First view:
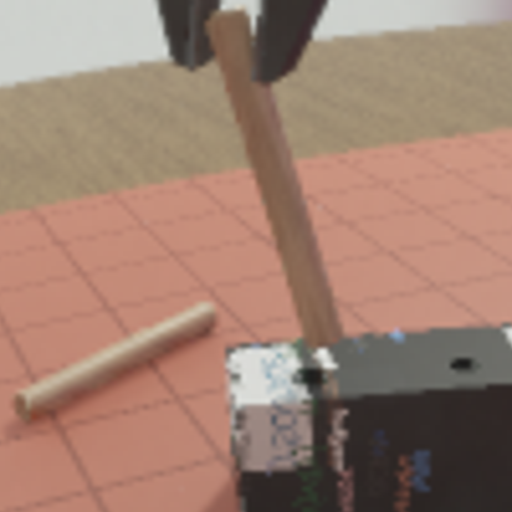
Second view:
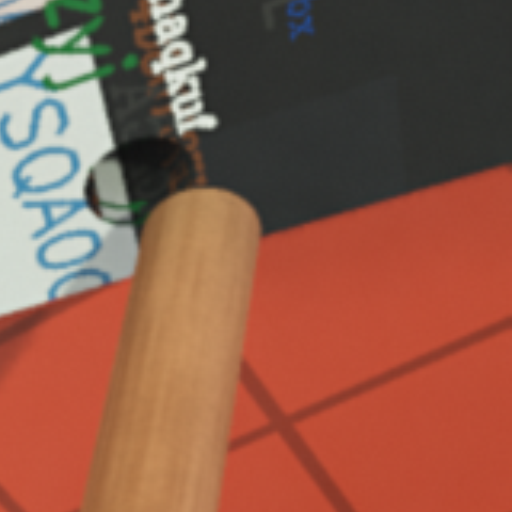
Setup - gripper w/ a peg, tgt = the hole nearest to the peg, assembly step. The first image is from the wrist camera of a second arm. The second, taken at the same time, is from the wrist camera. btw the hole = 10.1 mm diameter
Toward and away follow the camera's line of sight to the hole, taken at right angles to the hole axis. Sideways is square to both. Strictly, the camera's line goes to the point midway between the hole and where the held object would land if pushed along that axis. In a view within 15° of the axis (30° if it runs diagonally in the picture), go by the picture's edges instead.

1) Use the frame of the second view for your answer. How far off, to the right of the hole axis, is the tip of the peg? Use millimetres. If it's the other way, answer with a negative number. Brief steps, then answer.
Leading end at (201, 232), hole at (139, 182)
Gap along the axis ≈ 9.9 mm
Pushed straight in, it lands at (184, 168)
Its miss has a component of 47.1 px to the right
Scale that way ≈ 11.69 px/mm
Offset = 47.1 / 11.69 = 4.0 mm
Final answer: 4.0
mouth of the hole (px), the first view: (309, 377)
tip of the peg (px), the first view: (325, 339)
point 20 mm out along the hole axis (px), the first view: (307, 302)
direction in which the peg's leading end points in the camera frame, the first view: [0.30, 0.84, 0.45]
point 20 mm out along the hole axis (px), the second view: (170, 318)
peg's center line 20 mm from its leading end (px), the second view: (174, 371)
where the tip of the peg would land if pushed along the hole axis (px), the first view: (326, 376)
